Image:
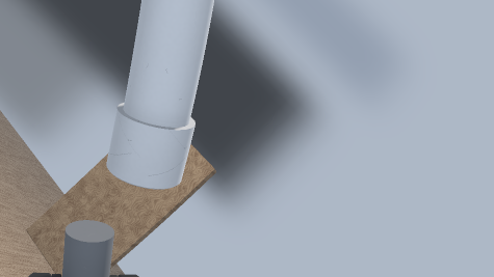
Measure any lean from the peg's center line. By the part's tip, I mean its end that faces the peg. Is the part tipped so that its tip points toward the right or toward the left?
Its tip points toward the left.
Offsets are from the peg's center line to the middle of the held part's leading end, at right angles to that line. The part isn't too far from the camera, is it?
No, it isn't.
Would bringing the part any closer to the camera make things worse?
Yes
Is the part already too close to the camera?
Yes
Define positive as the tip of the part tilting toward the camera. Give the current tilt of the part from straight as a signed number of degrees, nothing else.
-4
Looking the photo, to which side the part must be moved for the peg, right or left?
Left
